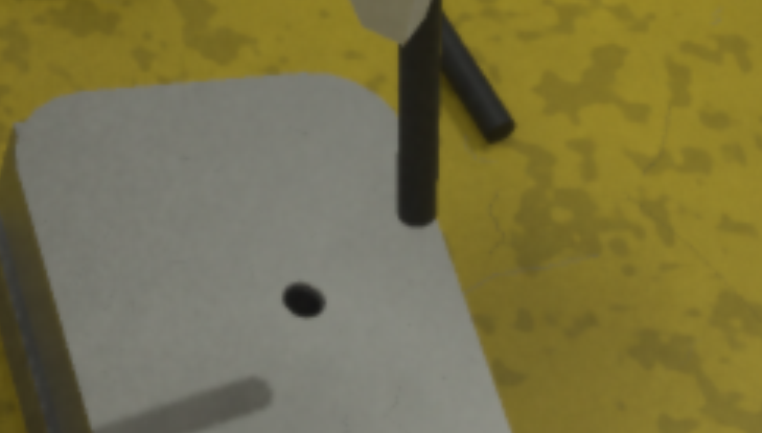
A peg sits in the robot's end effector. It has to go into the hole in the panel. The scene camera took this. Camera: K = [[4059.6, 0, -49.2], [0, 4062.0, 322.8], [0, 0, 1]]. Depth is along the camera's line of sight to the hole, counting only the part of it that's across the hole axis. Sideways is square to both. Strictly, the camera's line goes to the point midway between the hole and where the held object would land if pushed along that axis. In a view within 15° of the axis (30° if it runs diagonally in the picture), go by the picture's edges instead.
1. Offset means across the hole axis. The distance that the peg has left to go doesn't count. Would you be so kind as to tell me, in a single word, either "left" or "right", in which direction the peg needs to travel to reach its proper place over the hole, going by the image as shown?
left

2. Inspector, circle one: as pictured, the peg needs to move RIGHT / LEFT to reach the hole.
Left

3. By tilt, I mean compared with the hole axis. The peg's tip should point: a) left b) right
a

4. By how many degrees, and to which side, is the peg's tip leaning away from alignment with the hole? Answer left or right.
12 degrees, right

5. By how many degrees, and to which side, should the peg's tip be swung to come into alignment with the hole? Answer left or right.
12 degrees, left

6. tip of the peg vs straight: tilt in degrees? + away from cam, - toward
+6°

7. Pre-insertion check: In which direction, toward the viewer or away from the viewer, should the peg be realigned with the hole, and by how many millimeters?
Away from the viewer, 2.4 mm

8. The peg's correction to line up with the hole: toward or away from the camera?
Away

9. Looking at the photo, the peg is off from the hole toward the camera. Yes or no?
Yes
